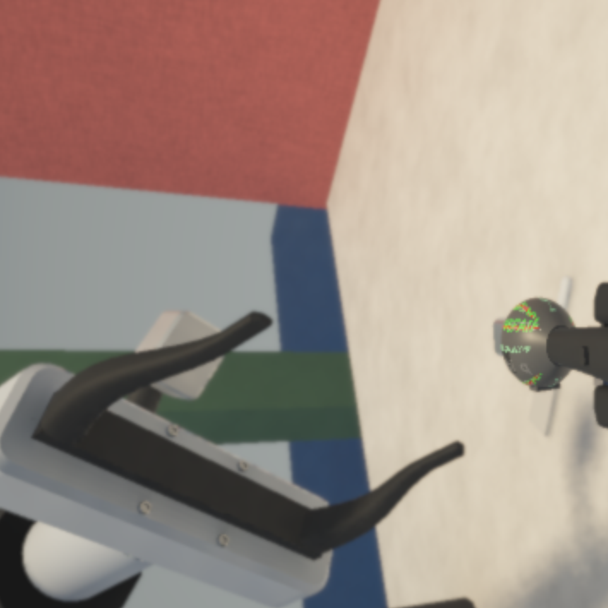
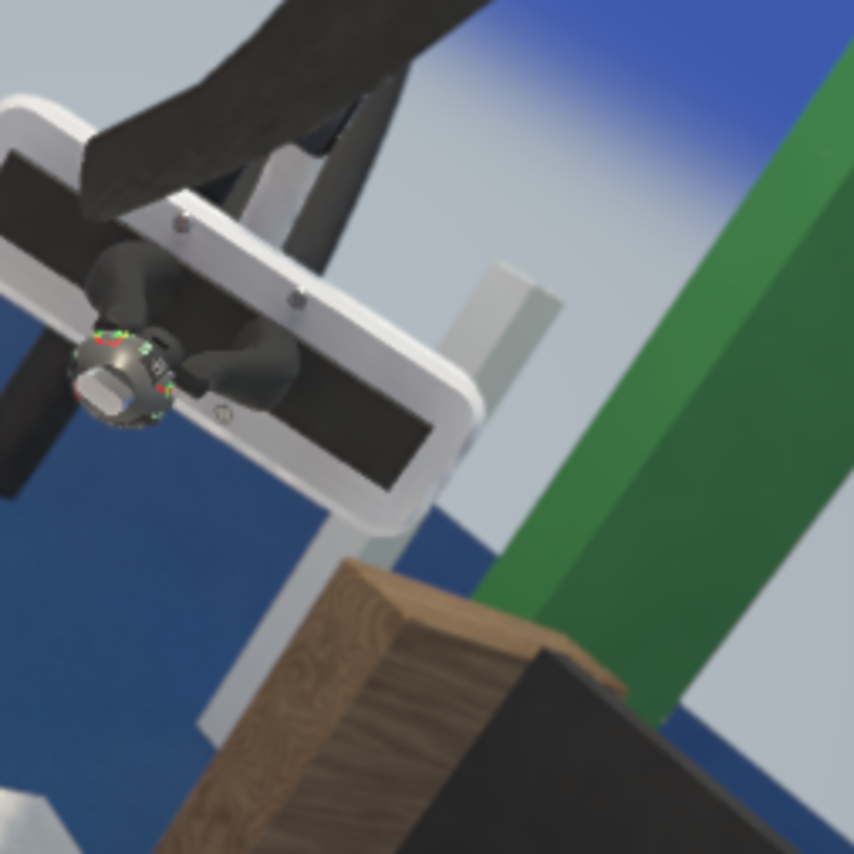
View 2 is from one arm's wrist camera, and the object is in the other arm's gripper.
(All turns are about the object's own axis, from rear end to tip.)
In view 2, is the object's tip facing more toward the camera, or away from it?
Toward
